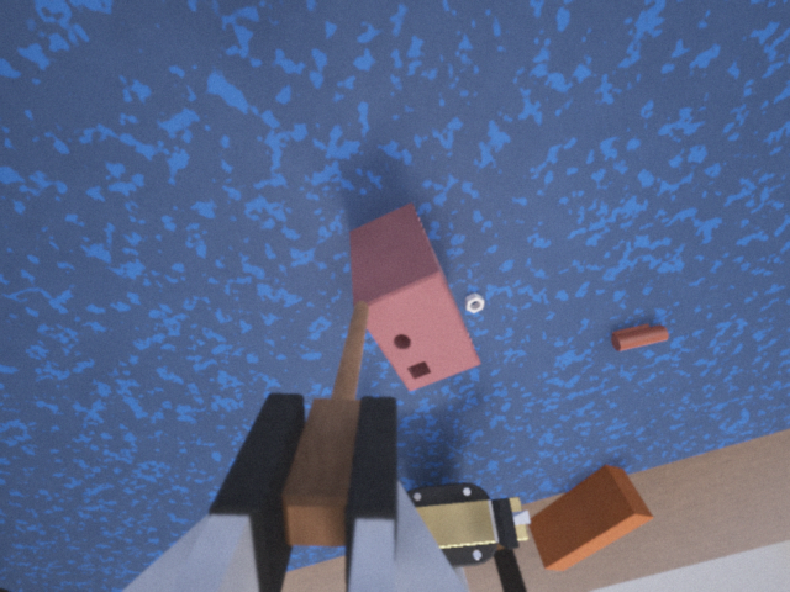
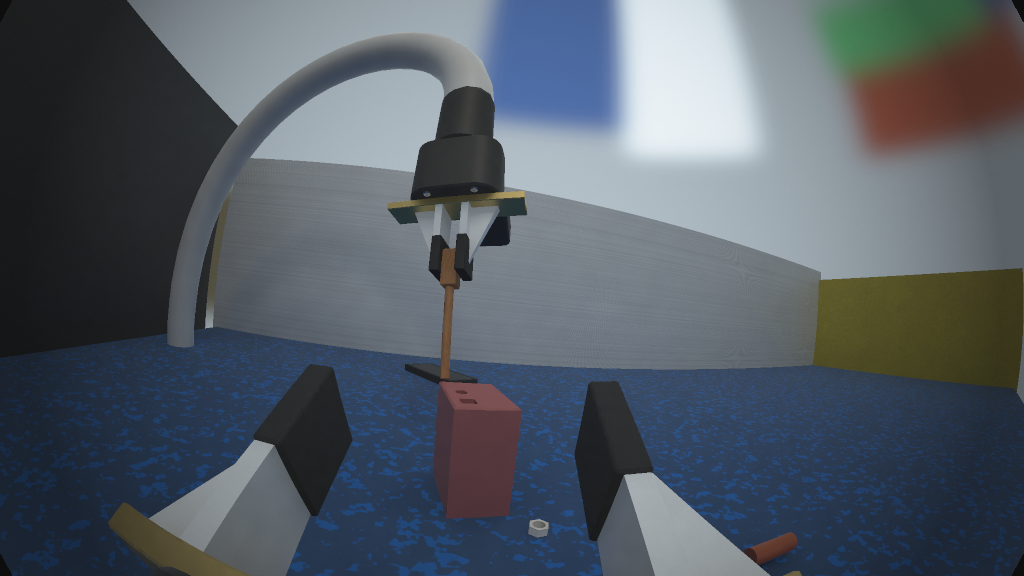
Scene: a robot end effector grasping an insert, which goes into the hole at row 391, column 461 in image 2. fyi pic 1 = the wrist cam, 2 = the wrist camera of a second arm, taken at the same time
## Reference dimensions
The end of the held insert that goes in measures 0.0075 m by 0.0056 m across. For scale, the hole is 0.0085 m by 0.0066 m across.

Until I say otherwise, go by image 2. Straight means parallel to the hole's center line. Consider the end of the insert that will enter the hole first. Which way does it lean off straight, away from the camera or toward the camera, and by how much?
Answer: Toward the camera, 16°

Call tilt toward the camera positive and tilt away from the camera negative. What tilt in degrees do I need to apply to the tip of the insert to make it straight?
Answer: -16°

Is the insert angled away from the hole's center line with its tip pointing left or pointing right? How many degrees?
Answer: Right, 3°

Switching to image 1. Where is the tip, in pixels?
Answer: (361, 309)

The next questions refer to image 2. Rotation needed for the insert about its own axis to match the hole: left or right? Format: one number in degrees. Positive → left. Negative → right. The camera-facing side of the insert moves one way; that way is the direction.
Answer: -27

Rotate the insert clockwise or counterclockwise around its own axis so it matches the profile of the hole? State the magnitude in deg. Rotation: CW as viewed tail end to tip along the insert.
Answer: Counterclockwise, 27°

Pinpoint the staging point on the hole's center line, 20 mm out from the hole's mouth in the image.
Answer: (464, 357)

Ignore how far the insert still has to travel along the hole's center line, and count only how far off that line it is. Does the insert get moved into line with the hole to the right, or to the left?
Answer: right

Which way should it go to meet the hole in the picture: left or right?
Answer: Right

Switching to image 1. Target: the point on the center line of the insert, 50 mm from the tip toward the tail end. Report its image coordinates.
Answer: (344, 390)

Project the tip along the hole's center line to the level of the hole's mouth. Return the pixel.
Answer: (361, 307)

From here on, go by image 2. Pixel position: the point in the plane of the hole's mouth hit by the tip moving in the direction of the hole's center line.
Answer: (444, 381)

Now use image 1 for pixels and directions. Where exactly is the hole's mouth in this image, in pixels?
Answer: (402, 342)

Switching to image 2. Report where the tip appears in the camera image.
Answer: (444, 378)

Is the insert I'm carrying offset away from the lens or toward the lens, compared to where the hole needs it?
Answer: It's offset away from the lens.

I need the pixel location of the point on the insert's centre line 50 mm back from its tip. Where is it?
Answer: (448, 301)

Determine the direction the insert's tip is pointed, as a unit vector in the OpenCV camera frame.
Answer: [-0.01, 0.95, -0.32]

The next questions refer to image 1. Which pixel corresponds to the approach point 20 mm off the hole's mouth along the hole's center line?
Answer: (409, 380)
